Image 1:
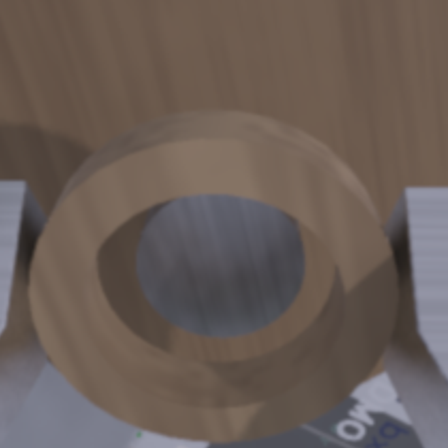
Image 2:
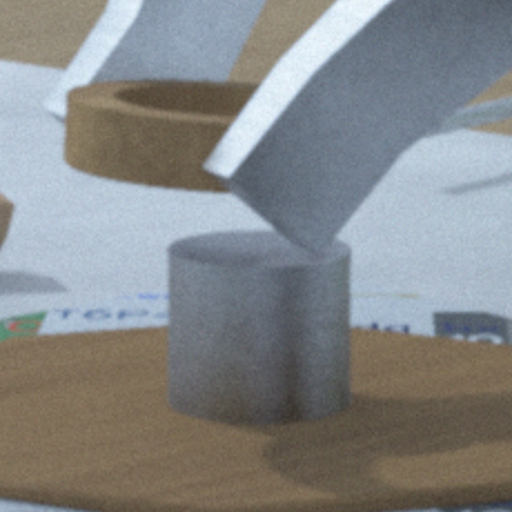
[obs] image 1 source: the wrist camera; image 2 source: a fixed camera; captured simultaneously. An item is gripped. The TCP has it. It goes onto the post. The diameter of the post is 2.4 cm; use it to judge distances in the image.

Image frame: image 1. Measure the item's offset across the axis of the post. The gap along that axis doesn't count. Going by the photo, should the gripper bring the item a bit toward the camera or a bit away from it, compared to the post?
A bit away from the camera, 5 mm.

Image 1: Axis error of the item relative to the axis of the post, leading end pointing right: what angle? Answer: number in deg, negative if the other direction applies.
0

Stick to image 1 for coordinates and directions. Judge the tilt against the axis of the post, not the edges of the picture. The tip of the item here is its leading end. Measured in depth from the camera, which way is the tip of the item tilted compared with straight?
Toward the camera

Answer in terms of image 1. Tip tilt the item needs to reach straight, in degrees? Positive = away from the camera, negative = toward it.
+4°
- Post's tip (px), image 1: (220, 267)
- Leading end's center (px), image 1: (216, 270)
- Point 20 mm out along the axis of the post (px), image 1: (217, 348)
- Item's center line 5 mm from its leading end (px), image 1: (215, 292)
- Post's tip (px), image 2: (259, 248)
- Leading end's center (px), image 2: (222, 169)
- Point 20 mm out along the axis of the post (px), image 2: (259, 96)
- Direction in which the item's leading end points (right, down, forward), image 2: [-0.06, 0.97, 0.22]
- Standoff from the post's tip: 11 mm
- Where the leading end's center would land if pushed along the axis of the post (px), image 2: (222, 252)
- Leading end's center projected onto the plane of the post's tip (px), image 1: (218, 232)

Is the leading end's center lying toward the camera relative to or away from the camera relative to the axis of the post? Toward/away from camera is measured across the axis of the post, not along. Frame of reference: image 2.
Toward

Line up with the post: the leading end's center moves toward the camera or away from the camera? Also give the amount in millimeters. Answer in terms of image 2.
3 mm away

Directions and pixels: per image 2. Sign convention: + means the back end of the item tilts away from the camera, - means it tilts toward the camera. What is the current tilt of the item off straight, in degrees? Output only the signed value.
+2

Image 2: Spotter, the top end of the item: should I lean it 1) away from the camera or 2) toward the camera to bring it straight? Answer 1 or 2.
2
